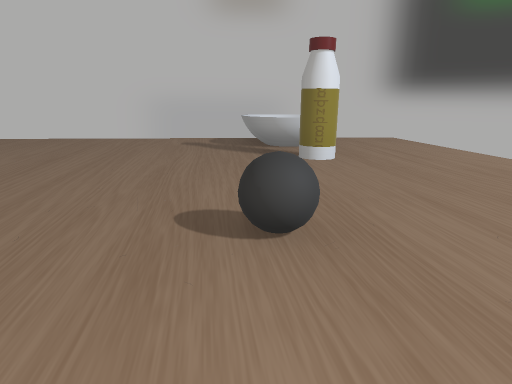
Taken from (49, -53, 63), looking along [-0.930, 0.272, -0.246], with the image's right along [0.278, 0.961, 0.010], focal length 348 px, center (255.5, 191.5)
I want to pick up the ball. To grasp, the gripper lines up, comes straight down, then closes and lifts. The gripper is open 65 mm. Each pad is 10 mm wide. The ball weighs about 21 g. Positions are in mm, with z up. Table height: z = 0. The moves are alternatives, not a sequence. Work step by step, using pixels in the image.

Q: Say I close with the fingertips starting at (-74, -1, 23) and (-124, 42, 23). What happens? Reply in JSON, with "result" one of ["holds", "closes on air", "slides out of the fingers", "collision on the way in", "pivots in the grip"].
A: Open fingertips: (296, 208) and (332, 177)
Their height above the table: 23 mm
Way in: clear.
The fingers overlap it by 12 mm from their tips.
They meet a corner or a slope.
That's too steep for friction to hold.
Answer: {"result": "slides out of the fingers"}

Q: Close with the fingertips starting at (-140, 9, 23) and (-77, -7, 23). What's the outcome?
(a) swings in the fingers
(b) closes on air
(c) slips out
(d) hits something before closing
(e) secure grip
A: Open fingertips: (267, 174) and (278, 205)
Their height above the table: 23 mm
Way in: clear.
The fingers overlap it by 17 mm from their tips.
Width at the pads: 39 mm
Once gripped, the pads press on it about 10° from head-on.
Weight: about 21 g
Center of mass: (278, 192), 4 mm horizontally from the middle of where it's gripped
The pads can hold that.
Answer: e
